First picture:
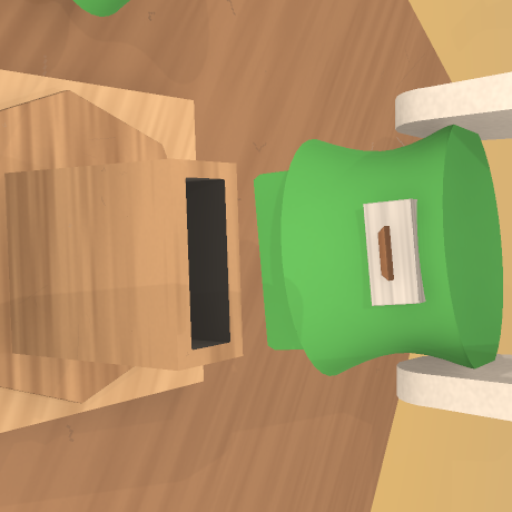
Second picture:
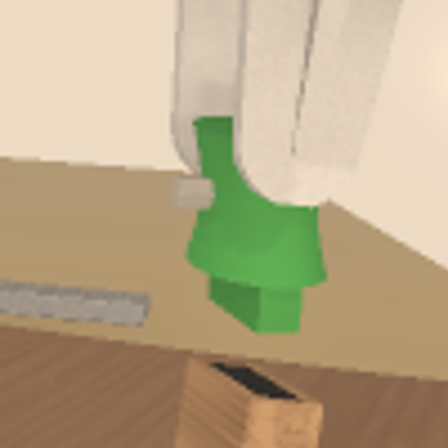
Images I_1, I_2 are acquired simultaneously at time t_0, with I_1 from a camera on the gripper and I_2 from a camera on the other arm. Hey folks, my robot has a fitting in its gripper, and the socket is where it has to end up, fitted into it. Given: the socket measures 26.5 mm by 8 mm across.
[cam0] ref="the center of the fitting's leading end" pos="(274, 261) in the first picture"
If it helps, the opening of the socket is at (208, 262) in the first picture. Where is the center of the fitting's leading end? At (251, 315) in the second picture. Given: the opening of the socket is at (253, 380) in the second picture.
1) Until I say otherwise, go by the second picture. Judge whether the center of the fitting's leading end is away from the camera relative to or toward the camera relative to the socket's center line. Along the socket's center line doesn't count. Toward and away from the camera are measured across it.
toward

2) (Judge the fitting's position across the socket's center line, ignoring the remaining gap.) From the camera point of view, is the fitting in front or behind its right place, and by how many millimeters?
In front, 1 mm

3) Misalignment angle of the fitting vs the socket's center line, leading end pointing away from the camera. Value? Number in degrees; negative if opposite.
+6

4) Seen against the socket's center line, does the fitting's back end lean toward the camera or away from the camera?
toward

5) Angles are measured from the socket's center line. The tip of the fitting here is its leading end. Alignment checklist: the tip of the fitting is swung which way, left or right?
right

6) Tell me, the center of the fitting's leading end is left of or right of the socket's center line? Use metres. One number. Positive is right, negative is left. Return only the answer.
-0.002

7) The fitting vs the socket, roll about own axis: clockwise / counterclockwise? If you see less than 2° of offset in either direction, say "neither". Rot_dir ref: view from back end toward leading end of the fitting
neither

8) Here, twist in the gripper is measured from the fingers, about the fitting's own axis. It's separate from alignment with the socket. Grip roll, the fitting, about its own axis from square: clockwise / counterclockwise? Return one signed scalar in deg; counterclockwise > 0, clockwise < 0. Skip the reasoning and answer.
+2

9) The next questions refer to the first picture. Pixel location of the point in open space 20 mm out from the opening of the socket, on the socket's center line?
(307, 263)

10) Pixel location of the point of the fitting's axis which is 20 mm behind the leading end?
(392, 251)

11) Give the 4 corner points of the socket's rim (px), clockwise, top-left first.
(185, 177), (224, 179), (230, 342), (191, 350)

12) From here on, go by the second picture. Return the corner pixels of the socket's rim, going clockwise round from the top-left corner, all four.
(206, 362), (247, 366), (303, 400), (259, 396)

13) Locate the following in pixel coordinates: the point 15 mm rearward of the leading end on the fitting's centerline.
(256, 231)

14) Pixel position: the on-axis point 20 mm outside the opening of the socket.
(271, 269)

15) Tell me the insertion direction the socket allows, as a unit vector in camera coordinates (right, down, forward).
[-0.16, 0.99, -0.01]

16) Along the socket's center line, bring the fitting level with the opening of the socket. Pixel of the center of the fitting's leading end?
(241, 379)

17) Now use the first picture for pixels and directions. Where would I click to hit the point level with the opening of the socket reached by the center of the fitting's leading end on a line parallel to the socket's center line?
(219, 261)

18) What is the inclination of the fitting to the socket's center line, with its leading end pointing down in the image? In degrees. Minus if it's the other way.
+4

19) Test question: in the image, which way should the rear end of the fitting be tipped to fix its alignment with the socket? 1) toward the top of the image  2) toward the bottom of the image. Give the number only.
2
